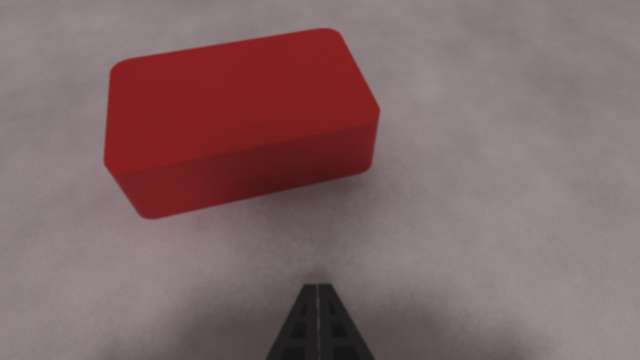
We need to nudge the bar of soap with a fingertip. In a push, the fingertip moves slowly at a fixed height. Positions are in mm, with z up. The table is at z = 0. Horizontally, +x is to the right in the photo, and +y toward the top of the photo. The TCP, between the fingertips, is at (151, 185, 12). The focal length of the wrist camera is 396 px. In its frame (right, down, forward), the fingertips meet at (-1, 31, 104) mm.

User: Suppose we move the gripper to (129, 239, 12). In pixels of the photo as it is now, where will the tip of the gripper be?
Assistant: (253, 144)

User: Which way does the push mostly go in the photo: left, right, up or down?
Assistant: up

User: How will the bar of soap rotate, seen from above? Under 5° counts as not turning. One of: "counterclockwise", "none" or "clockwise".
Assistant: none
